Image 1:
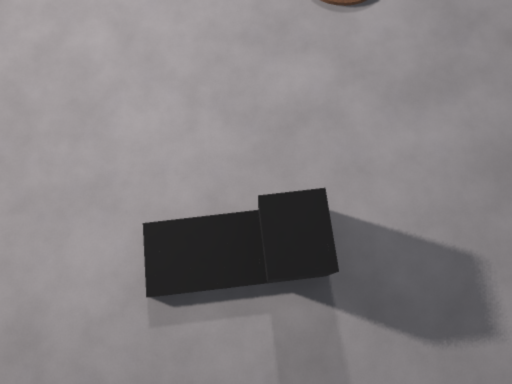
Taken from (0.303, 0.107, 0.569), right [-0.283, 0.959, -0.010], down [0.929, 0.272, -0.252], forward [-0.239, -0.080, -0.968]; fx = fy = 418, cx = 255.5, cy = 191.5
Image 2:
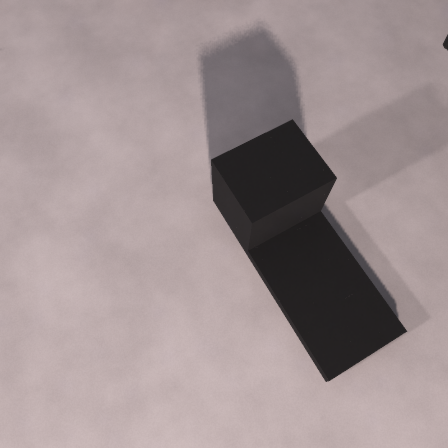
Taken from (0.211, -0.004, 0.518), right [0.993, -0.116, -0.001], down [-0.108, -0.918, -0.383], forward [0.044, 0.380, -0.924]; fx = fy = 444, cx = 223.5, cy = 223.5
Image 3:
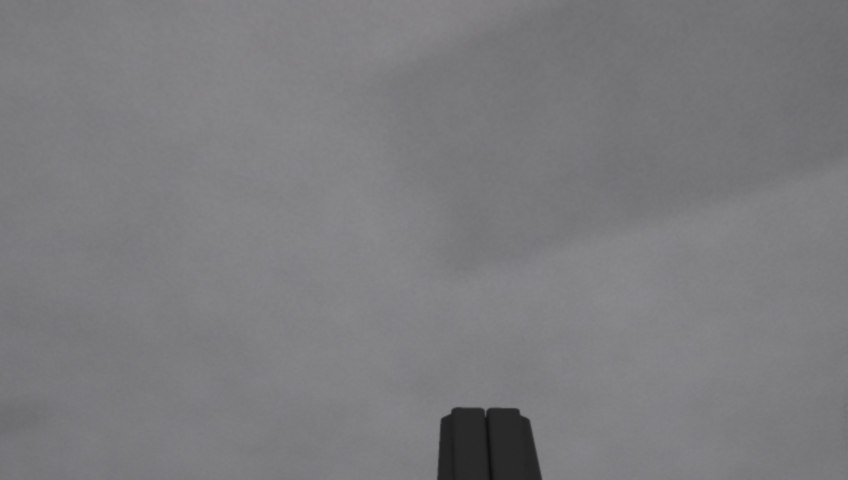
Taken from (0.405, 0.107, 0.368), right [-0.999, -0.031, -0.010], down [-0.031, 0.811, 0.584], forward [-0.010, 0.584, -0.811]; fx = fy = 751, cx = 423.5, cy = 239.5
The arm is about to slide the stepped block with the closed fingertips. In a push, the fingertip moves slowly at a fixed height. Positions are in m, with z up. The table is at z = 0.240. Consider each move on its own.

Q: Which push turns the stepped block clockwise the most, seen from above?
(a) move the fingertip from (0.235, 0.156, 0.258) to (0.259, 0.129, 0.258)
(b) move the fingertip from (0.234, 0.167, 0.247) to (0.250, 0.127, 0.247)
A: (a)

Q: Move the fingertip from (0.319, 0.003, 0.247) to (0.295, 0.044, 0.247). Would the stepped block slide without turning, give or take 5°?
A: Yes.

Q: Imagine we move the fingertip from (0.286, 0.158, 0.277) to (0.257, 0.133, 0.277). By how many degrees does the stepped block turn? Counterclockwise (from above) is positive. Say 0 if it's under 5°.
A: 17

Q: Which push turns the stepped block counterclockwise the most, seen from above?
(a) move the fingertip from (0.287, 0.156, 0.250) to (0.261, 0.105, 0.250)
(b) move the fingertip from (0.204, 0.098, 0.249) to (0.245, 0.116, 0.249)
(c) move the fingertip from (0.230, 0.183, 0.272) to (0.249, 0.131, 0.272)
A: (a)

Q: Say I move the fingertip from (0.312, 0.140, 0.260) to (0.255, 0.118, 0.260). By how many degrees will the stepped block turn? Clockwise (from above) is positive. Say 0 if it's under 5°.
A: -22

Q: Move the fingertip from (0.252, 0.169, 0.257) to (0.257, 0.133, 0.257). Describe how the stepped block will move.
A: It slides along with almost no turn.

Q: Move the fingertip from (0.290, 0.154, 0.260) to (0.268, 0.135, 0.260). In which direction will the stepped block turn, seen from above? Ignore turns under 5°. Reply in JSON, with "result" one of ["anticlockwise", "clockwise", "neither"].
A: {"result": "anticlockwise"}

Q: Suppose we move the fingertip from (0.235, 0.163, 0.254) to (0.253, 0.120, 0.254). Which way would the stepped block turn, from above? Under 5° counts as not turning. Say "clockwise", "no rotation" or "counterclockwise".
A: no rotation
